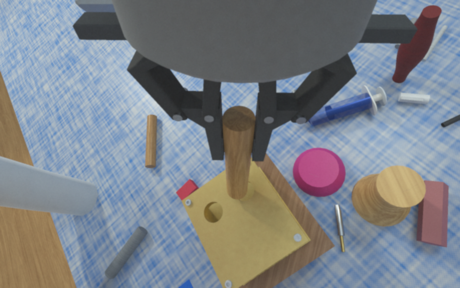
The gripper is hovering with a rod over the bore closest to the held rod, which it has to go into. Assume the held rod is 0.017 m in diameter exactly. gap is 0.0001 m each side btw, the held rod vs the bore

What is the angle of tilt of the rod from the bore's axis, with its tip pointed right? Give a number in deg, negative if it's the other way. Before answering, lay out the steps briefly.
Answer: Tip at [237, 189]
50 mm back along its center line: [237, 159]
If it were straight, that would be at [214, 175]
The difference has a component of 21.7 px right
At about 1.46 px/mm, that's 21.7 / 1.46 = 14.9 mm
Its back end leans asin(14.9 / 50) = 17° that way, so its tip points left
Final answer: -17
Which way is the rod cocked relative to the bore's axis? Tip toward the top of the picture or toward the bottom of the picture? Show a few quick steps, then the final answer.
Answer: Tip at [237, 189]
50 mm back along its center line: [237, 159]
If it were straight, that would be at [214, 175]
The difference has a component of 15.7 px toward the top of the picture
At about 1.49 px/mm, that's 15.7 / 1.49 = 10.5 mm
Its back end leans asin(10.5 / 50) = 12° that way, so its tip points toward the bottom of the picture
Final answer: down
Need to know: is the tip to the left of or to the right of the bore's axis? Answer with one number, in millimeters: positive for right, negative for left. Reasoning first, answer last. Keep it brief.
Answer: Tip at [237, 189], bore at [243, 190]
Gap along the axis ≈ 4.7 mm
Pushed straight in, it lands at [238, 190]
Its miss has a component of 5.2 px left
Scale that way ≈ 1.15 px/mm
Offset = 5.2 / 1.15 = 4.5 mm
Final answer: -4.5
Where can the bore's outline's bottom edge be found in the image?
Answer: [244, 201]
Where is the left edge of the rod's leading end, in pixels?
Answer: [226, 188]
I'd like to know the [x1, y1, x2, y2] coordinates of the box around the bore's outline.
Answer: [234, 180, 253, 201]
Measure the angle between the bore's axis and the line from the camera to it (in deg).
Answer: 18
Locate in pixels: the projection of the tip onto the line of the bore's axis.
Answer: [242, 189]
